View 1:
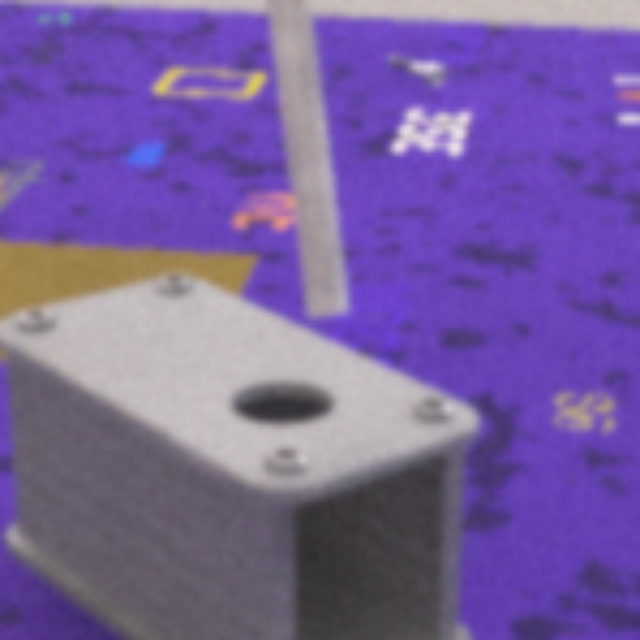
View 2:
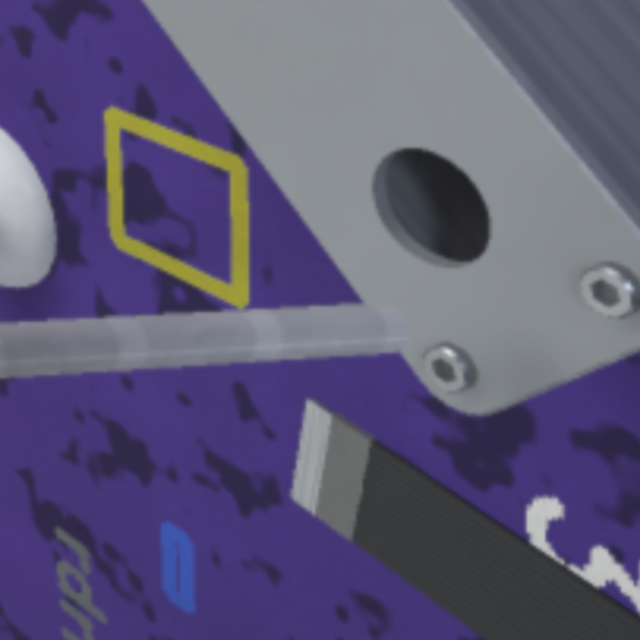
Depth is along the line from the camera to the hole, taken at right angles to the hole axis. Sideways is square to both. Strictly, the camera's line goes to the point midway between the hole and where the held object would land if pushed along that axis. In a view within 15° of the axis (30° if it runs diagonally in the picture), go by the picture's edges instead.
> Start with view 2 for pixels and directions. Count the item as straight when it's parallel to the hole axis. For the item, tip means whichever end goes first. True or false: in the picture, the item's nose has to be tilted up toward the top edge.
True
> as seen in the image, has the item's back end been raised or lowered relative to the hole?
it's been raised.
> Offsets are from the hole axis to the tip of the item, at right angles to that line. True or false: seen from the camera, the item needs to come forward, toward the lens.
False
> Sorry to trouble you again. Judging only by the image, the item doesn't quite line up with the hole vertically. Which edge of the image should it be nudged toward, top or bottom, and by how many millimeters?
Top, 8.0 mm
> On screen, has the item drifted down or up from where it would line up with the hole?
Down
